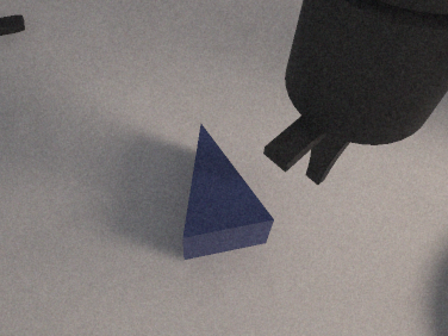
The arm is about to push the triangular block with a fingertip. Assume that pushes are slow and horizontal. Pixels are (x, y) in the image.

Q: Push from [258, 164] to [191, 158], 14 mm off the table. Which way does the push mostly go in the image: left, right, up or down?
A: left

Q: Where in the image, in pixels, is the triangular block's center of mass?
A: [217, 203]

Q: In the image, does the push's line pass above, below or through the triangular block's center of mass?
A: Above it

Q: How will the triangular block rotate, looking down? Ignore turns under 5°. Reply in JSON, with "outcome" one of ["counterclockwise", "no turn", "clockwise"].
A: {"outcome": "counterclockwise"}
